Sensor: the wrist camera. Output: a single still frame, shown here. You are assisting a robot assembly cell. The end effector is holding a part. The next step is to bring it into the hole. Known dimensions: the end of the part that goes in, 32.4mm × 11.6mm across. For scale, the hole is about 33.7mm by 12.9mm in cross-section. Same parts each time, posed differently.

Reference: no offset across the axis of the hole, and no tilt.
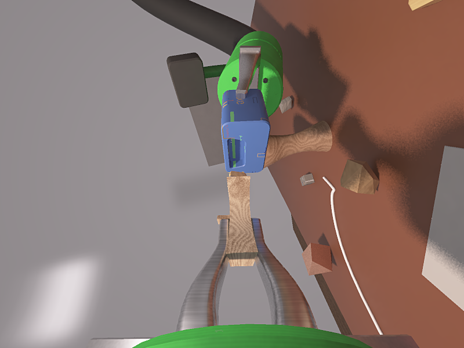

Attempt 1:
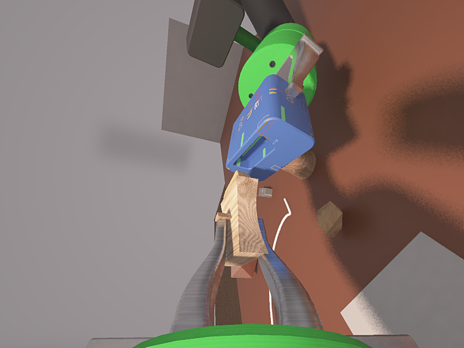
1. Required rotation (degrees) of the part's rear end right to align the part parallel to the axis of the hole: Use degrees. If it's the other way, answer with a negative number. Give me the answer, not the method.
-8.1

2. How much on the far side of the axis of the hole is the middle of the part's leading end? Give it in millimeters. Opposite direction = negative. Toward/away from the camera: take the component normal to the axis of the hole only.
+17.7

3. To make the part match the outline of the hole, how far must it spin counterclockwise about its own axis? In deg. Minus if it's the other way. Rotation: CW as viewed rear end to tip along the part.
-10.5

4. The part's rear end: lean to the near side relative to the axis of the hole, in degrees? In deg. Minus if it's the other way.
+3.6

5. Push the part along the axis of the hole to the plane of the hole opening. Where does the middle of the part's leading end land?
[238, 170]

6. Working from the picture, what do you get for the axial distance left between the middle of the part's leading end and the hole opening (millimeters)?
11.3 mm

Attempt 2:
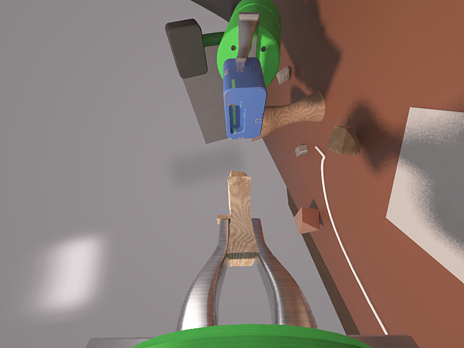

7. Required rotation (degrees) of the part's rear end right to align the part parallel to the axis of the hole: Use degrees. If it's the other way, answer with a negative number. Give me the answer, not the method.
+0.7

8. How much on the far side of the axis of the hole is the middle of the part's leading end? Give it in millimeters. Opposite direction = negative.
-2.0

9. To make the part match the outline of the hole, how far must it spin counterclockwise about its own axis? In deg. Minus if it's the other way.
+1.8

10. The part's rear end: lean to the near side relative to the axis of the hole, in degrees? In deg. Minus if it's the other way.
+7.5

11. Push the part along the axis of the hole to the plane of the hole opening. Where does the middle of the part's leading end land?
[234, 119]

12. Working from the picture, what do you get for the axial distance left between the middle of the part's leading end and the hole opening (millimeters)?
64.9 mm

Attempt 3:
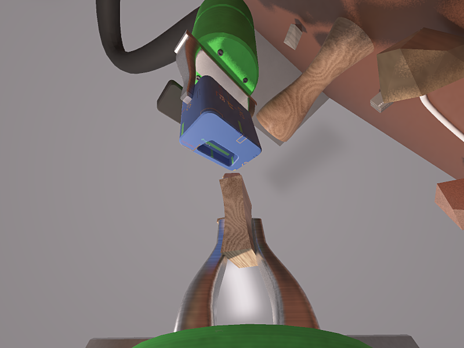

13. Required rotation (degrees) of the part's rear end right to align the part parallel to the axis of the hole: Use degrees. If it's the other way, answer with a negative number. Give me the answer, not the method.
+3.2

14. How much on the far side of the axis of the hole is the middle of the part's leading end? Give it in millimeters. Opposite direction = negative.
+9.3

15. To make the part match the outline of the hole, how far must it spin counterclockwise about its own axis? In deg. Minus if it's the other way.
+30.1

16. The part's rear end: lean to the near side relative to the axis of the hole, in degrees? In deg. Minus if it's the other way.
+5.0

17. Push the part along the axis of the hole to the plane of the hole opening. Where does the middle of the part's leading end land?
[232, 160]

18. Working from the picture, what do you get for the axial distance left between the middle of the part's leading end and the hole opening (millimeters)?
22.5 mm

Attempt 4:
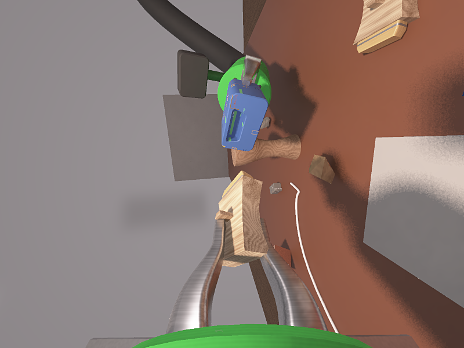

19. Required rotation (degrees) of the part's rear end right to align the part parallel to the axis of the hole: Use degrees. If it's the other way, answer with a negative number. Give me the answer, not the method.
+5.0

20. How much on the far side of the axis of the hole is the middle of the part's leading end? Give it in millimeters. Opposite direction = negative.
+8.8

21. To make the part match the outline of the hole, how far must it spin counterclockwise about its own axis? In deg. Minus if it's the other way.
+13.3

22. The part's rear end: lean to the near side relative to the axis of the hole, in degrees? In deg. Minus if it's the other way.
-7.0

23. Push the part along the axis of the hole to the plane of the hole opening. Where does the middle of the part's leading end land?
[233, 136]

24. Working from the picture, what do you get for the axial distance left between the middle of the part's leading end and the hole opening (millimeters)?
65.2 mm

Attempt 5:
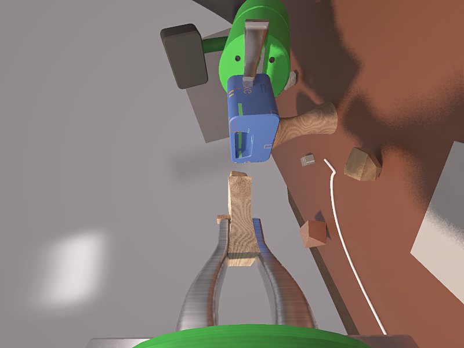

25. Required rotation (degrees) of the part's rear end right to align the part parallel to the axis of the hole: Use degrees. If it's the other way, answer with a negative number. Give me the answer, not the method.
+0.7

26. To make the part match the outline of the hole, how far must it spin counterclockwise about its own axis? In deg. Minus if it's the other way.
+3.7

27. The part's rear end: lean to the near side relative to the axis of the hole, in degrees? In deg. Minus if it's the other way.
+8.9

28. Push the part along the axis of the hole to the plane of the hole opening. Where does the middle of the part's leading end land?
[235, 147]

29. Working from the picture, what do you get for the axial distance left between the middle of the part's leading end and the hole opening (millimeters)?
31.9 mm

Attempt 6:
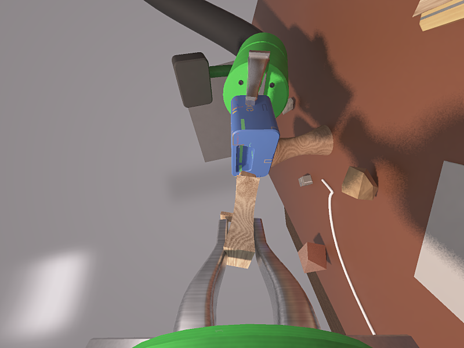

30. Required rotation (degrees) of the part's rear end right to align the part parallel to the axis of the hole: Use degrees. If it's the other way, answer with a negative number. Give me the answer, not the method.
+9.5

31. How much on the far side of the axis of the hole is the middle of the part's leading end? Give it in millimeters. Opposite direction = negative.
-4.2

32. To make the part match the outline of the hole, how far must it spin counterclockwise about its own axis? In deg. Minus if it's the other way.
+0.5

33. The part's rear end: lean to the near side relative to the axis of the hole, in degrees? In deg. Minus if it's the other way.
+4.8

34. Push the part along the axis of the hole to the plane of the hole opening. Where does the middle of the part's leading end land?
[244, 156]

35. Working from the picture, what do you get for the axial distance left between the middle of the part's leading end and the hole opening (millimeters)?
26.0 mm

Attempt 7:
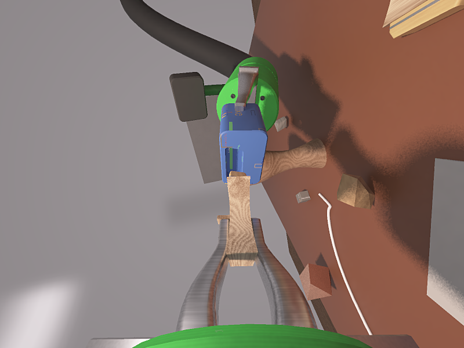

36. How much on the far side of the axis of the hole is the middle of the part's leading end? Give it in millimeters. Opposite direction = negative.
-2.3

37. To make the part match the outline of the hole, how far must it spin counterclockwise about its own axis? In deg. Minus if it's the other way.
-2.3

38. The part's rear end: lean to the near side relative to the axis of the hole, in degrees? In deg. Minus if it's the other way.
-6.6

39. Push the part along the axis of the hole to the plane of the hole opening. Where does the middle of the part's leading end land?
[237, 162]

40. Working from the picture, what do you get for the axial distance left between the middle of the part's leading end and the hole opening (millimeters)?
21.8 mm
